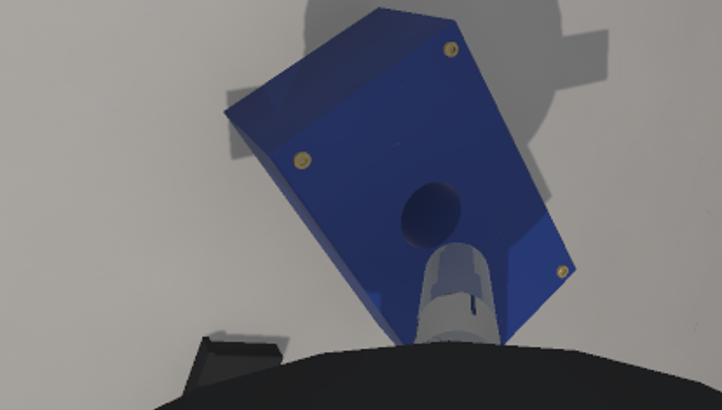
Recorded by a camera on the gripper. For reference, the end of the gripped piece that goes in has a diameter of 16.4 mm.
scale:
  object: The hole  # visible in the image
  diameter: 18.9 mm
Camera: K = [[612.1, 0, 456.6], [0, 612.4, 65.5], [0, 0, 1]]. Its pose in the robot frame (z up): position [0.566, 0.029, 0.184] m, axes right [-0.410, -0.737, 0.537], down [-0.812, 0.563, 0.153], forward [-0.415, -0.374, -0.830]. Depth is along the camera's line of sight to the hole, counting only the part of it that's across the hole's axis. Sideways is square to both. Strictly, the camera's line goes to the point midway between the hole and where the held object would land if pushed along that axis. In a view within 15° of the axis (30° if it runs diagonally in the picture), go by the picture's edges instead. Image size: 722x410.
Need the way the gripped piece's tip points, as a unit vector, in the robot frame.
[-0.41, -0.37, -0.83]

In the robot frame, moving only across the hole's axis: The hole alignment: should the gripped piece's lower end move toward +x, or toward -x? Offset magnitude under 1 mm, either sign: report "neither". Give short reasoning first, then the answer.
Move toward the bottom of the picture ≈ -7.9 mm, along [-0.29, 0.96, 0.00]
Move away from the viewer ≈ -6.7 mm, along [-0.96, -0.29, 0.00]
x: -7.9 × -0.29 + -6.7 × -0.96 = 8.7 mm
Answer: +x

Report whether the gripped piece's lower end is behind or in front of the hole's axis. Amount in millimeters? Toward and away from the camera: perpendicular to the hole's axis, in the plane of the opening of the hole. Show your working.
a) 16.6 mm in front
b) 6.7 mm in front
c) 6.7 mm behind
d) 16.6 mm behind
Tip at (457, 273), hole at (431, 215)
Gap along the axis ≈ 13.8 mm
Pushed straight in, it lands at (429, 251)
Its miss has a component of 19.3 px away from the viewer
Scale that way ≈ 2.88 px/mm
Offset = 19.3 / 2.88 = 6.7 mm
Answer: c

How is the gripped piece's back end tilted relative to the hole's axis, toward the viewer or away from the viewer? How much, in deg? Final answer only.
Toward, 31°
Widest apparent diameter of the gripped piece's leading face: 57 px
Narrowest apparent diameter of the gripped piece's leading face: 57 px
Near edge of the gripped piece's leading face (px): (436, 252)
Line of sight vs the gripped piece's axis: 19°
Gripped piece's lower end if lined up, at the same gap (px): (459, 235)
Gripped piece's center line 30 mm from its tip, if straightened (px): (531, 333)
